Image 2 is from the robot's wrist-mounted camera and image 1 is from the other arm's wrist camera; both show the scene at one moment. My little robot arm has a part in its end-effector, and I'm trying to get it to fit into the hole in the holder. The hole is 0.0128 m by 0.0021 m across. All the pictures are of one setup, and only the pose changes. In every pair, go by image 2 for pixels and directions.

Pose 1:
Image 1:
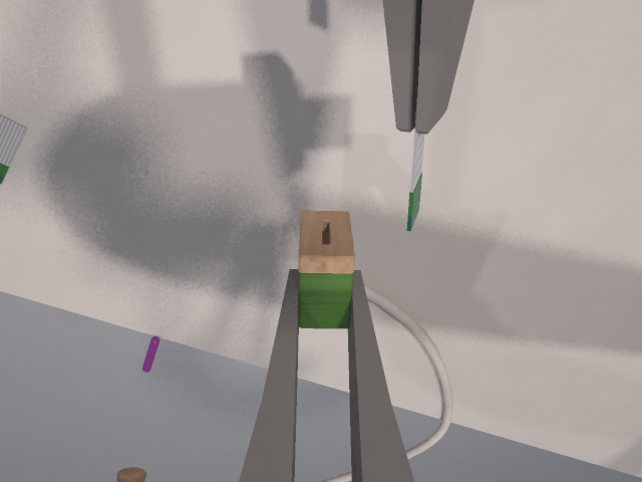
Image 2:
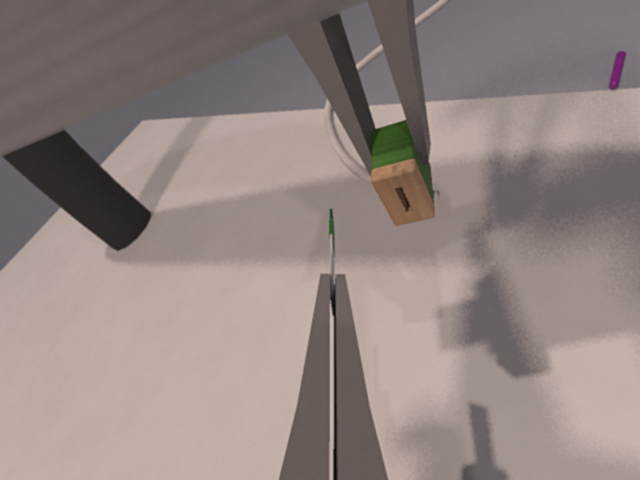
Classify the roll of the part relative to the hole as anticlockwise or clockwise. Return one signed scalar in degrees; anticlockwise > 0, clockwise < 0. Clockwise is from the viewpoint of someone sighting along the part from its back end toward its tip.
-20
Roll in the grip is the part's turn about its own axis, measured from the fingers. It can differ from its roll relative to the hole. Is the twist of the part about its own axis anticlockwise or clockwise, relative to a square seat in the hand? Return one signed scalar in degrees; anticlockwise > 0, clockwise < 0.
6
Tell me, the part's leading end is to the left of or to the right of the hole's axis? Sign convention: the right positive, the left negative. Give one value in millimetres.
-22.9
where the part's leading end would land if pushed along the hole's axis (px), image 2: (333, 198)
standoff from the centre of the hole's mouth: 9.1 mm

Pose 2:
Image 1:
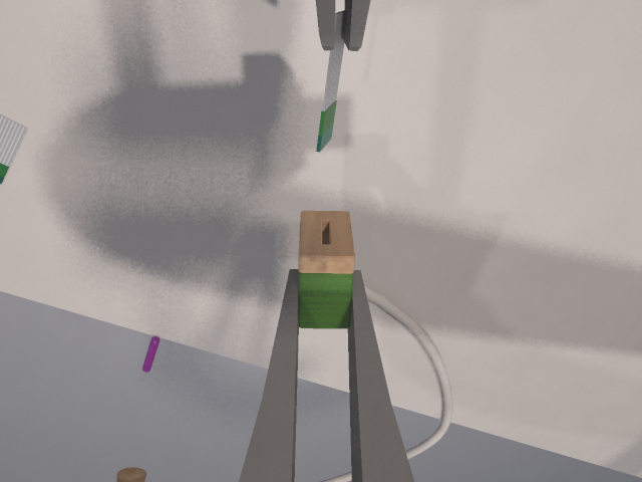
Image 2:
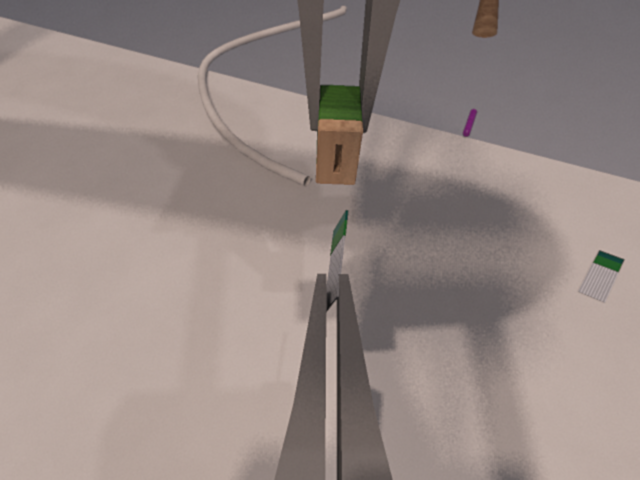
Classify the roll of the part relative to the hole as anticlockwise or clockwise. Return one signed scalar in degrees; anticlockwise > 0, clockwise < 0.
-16
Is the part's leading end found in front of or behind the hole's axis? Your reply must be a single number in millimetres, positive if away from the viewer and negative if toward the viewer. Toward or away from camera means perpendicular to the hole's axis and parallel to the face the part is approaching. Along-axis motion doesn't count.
4.8
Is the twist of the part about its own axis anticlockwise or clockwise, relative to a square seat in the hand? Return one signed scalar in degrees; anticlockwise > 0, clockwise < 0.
-18
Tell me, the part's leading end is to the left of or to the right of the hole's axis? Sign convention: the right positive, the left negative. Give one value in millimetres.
0.7
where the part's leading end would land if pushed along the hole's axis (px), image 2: (340, 169)
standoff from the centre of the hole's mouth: 22.7 mm

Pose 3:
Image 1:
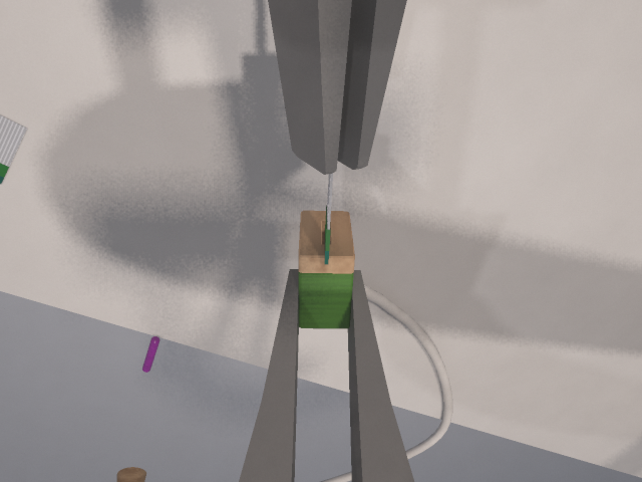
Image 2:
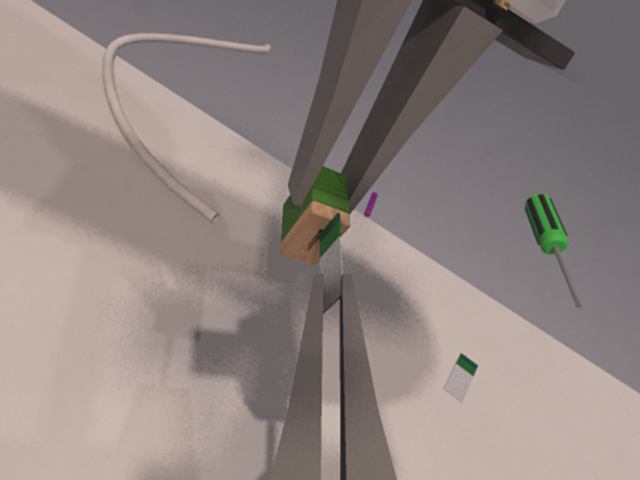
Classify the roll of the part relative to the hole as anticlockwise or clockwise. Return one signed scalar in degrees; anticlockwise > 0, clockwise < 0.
-1
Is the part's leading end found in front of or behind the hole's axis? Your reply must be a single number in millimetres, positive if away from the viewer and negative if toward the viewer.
-9.0
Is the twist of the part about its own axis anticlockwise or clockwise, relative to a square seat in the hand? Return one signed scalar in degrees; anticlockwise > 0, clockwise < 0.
-28
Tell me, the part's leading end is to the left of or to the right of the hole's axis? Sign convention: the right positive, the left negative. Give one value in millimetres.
5.1
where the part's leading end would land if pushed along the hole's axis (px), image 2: (329, 223)
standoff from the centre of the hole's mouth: 0.4 mm

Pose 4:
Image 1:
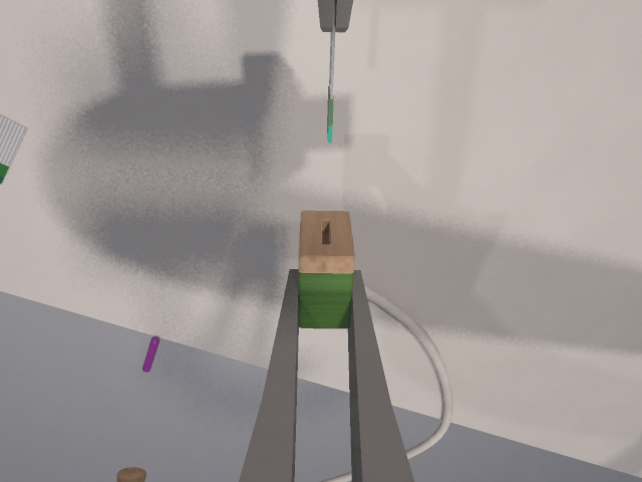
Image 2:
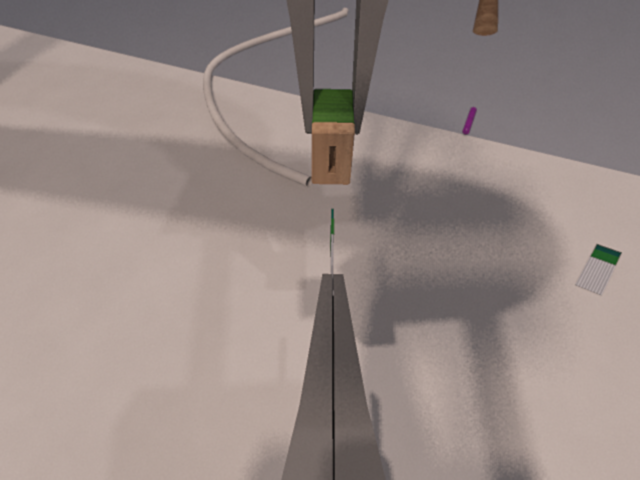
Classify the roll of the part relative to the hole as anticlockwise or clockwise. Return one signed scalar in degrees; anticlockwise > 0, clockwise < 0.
0
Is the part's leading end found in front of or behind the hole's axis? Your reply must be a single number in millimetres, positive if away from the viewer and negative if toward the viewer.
0.0
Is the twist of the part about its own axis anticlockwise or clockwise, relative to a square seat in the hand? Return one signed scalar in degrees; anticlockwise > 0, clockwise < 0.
0
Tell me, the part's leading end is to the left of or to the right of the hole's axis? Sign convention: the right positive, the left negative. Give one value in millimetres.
0.0
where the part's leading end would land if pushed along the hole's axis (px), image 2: (332, 160)
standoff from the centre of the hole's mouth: 26.8 mm

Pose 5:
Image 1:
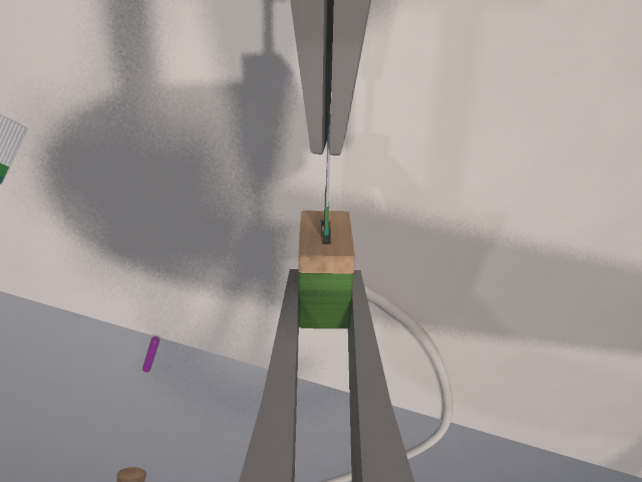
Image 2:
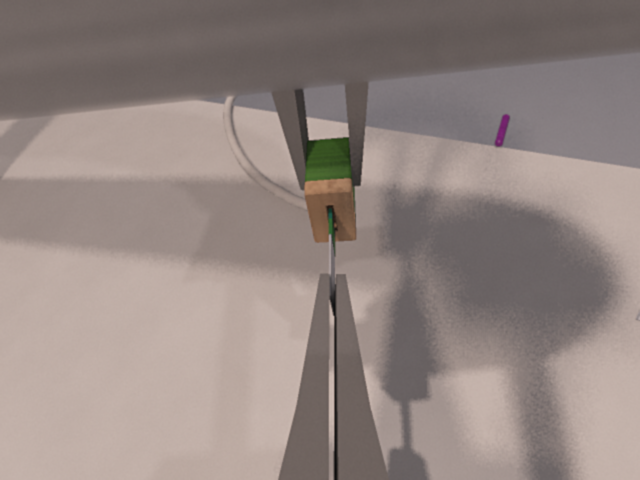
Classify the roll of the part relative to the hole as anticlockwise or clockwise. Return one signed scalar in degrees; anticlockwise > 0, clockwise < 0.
0
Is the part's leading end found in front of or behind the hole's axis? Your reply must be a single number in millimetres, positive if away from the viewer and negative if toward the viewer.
0.5
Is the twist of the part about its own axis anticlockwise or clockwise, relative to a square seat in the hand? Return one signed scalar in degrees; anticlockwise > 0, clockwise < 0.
8
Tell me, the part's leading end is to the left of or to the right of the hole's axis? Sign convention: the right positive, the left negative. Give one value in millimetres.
0.1
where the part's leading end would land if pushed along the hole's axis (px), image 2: (332, 219)
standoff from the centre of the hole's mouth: 0.2 mm
